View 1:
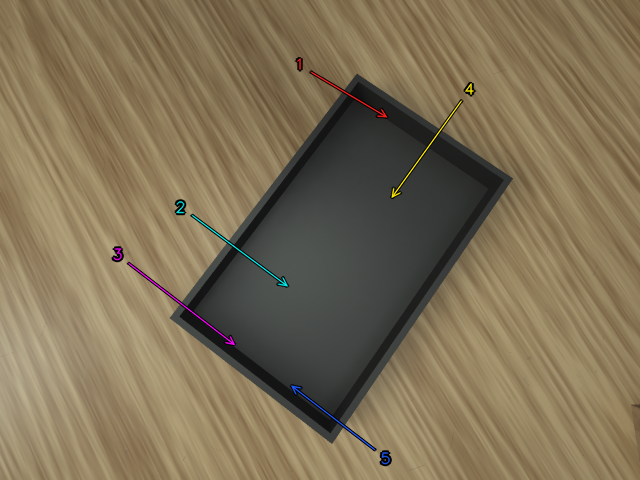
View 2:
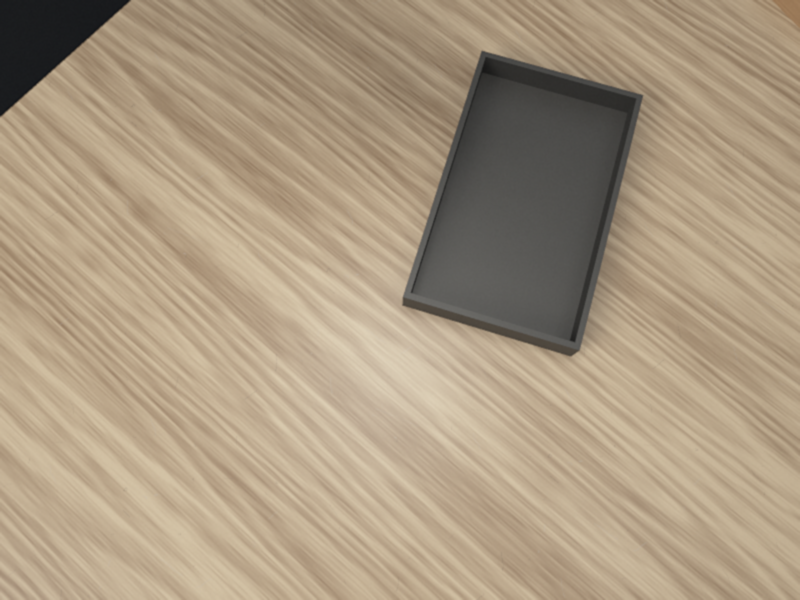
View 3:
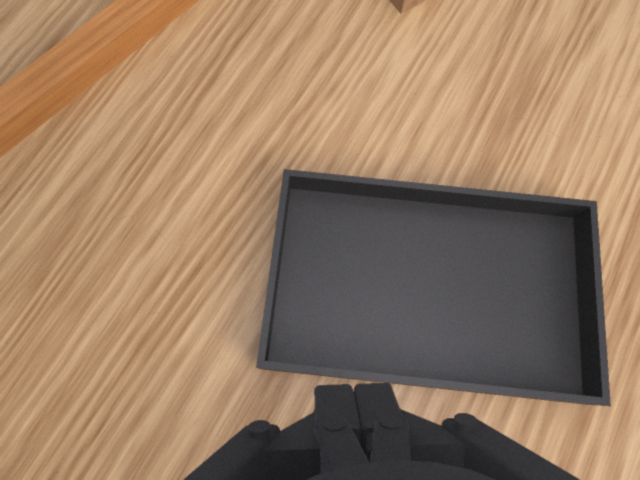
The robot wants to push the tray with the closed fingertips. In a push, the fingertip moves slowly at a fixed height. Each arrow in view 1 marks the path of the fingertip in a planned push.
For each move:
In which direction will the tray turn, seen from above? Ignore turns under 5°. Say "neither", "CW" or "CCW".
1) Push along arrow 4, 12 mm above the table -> neither
